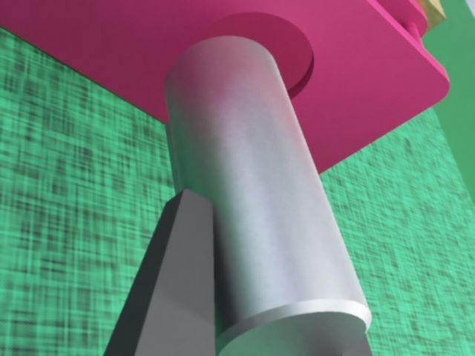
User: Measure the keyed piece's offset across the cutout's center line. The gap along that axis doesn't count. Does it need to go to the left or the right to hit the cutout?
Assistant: right

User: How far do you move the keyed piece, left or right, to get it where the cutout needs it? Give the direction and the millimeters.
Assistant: 6.9 mm right

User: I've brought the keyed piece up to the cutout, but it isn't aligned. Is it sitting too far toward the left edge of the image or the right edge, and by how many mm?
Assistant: The left edge, 6.9 mm

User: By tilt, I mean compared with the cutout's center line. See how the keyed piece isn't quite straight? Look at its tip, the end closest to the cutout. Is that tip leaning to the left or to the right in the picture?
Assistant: Left

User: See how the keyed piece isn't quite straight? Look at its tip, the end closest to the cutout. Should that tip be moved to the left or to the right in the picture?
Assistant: Right
